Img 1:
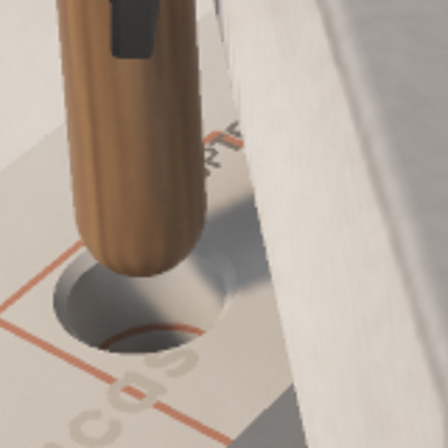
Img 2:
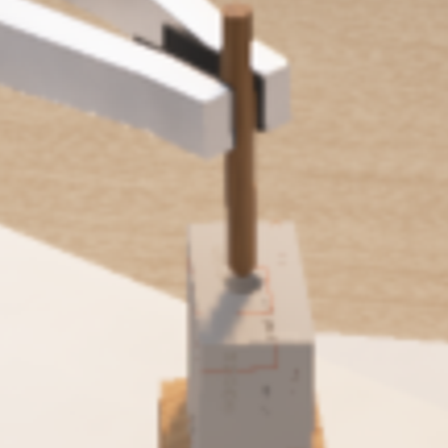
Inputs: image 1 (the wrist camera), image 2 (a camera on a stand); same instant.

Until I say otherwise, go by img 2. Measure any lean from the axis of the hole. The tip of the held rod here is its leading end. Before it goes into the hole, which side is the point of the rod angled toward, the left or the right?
It's angled toward the right.
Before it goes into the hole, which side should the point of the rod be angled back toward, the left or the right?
It should be angled back toward the left.
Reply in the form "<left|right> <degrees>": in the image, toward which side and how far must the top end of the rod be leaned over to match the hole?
right 2.1
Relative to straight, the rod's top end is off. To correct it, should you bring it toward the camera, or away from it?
away
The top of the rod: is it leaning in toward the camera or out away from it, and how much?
In toward the camera, 1.6 degrees
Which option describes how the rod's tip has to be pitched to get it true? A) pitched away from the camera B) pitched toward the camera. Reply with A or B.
B
